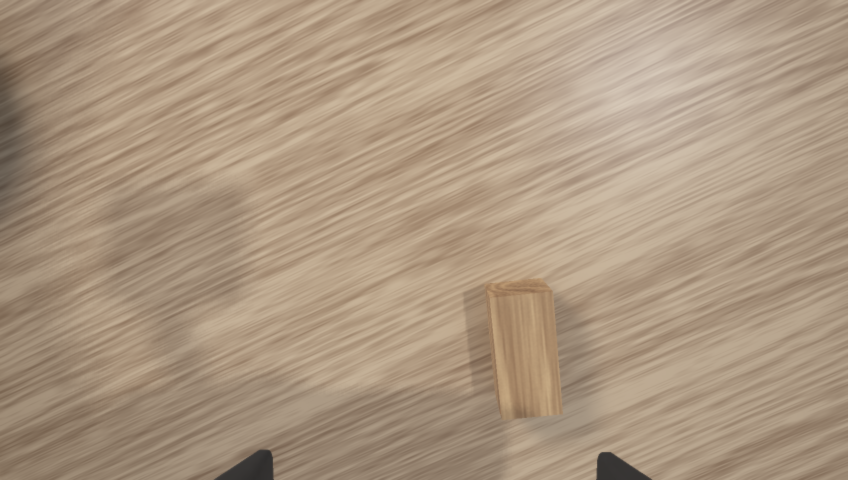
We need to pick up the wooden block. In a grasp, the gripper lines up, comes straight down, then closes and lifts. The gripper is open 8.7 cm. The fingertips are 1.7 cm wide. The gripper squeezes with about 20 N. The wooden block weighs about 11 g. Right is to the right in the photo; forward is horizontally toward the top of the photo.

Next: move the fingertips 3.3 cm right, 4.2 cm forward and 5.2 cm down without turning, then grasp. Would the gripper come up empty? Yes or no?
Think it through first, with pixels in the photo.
Open fingertips: [404, 283] and [655, 283]
Their height above the table: 1.0 cm
Way in: clear.
The fingers overlap it by 1.1 cm from their tips.
Width at the pads: 2.0 cm
Once gripped, the pads press on it head-on.
Weight: about 11 g
Center of mass: [522, 346], 1.9 cm horizontally from the middle of where it's gripped
The pads can hold that.
Answer: No

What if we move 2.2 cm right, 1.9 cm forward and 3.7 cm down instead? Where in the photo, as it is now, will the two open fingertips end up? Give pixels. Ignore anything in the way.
[368, 361] and [633, 362]

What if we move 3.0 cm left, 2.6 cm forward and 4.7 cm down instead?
[223, 332] and [474, 333]

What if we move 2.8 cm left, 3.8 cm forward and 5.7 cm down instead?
[238, 291] and [478, 292]

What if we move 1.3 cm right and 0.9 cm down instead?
[327, 459] and [632, 462]
